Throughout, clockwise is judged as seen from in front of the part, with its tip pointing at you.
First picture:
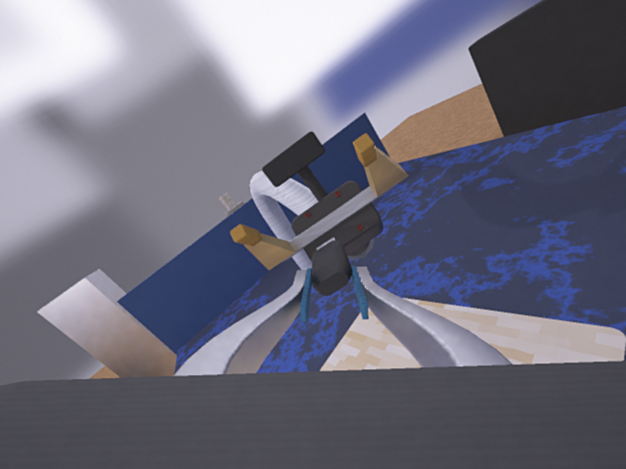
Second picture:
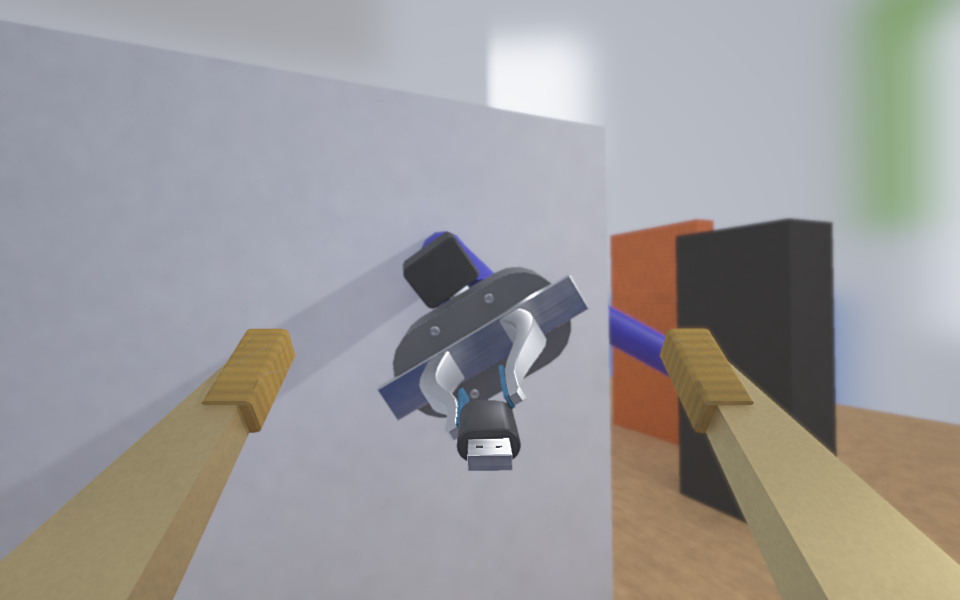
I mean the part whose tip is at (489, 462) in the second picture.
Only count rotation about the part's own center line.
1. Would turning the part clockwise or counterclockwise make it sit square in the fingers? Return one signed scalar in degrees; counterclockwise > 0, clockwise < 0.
30
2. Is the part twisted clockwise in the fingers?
yes
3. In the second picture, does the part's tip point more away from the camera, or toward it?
toward
